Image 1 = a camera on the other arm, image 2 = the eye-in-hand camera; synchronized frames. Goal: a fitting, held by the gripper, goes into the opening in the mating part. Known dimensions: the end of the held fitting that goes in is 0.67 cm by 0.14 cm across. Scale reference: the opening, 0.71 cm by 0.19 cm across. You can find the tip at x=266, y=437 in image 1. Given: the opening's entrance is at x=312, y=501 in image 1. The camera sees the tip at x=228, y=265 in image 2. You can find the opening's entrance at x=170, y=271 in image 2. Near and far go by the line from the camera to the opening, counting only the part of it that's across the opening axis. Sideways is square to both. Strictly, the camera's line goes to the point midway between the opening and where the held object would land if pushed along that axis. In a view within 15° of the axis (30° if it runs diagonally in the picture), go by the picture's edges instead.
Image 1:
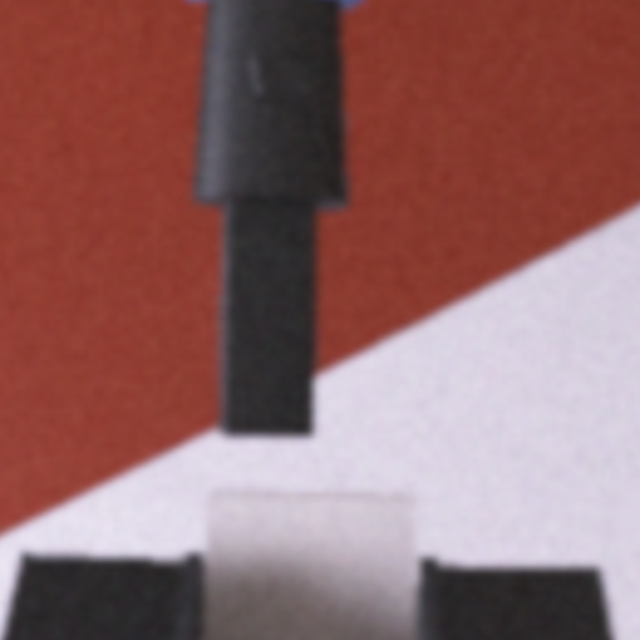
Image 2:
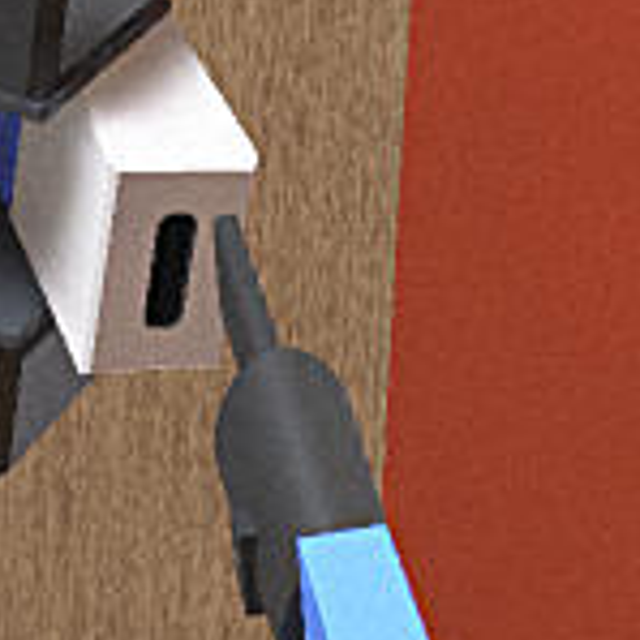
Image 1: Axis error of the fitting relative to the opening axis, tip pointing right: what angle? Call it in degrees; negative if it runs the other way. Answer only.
1
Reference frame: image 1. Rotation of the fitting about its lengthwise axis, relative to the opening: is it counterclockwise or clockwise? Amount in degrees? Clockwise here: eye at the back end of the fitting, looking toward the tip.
counterclockwise, 13°
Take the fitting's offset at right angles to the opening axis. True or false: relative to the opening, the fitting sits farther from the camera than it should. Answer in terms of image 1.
True
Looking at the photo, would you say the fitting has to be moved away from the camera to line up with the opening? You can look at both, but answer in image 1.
No
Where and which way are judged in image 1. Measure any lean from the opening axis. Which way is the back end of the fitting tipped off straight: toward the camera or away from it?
The back end is tipped toward the camera.
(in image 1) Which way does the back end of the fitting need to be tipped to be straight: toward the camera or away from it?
The back end needs to be tipped away from the camera.
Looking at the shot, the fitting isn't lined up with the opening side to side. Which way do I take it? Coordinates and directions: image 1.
Right
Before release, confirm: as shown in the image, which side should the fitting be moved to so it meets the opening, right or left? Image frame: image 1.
Right
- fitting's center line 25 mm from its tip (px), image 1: x=272, y=77
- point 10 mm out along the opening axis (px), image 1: x=315, y=356
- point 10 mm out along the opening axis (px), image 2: x=224, y=375
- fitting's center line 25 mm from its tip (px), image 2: x=322, y=558
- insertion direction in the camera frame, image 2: [-0.28, -0.54, 0.79]
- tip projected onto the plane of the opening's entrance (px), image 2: x=203, y=220
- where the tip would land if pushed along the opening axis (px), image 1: x=264, y=503
